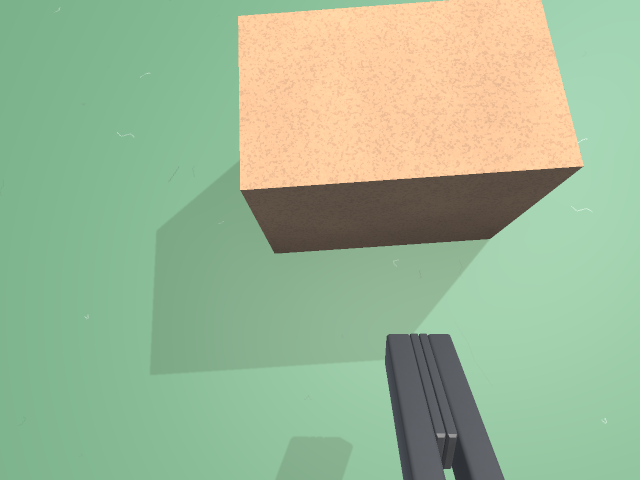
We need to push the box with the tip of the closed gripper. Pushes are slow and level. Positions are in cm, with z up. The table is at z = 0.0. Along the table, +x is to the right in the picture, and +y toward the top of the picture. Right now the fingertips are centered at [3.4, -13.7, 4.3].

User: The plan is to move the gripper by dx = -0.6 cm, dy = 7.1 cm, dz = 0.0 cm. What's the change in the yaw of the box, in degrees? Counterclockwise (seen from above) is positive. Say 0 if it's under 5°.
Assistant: 0

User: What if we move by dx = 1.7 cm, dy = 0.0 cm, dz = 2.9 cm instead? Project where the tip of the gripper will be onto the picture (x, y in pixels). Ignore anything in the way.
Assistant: [518, 344]

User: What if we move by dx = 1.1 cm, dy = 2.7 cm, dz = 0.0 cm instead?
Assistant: [447, 255]

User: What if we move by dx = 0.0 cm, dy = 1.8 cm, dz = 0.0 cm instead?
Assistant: [412, 284]

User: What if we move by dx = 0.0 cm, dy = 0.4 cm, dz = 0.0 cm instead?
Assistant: [415, 332]

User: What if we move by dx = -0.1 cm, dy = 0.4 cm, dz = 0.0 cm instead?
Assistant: [411, 332]

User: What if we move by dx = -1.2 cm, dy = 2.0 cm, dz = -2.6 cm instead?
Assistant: [366, 293]

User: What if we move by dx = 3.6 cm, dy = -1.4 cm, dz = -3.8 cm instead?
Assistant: [499, 391]
